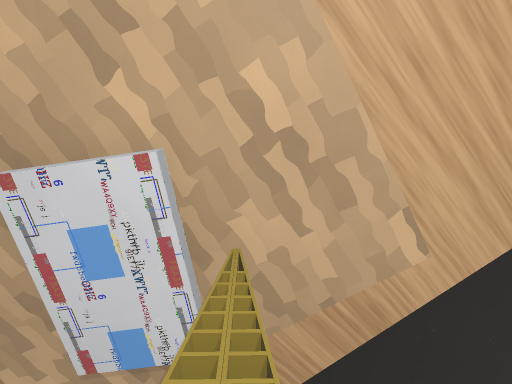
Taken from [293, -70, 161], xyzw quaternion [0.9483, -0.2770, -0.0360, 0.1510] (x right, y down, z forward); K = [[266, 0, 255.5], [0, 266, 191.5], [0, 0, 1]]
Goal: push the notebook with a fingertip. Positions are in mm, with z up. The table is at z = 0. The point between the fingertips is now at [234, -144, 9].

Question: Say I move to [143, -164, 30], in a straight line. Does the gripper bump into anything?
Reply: No
